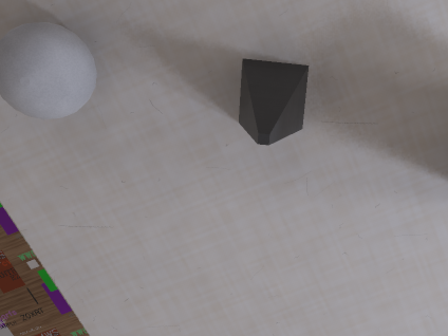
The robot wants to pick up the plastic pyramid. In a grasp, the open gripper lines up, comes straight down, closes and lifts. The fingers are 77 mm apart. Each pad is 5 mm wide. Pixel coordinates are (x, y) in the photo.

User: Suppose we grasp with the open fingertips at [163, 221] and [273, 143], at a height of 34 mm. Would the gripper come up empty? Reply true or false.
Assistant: true
